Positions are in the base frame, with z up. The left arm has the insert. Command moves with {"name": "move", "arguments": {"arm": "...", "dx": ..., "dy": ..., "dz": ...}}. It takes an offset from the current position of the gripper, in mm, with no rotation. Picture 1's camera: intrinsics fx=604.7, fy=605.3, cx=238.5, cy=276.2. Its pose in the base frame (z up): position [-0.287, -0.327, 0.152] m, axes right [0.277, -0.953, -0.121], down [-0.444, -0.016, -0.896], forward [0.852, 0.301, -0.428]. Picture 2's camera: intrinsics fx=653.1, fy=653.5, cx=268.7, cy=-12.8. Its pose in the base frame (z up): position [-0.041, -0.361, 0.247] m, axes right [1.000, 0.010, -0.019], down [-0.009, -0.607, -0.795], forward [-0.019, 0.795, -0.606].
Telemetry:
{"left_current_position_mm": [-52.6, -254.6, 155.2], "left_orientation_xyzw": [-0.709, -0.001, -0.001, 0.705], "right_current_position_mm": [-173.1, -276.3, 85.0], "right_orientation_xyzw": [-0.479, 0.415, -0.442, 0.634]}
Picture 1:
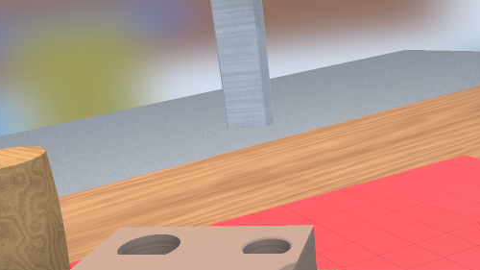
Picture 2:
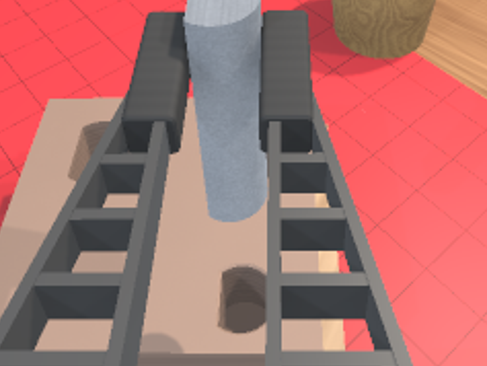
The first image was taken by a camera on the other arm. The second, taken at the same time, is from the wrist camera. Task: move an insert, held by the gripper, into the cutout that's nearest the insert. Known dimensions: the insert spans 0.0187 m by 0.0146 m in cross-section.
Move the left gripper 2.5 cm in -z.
{"name": "move", "arguments": {"arm": "left", "dx": 0.0, "dy": 0.0, "dz": -25.0}}
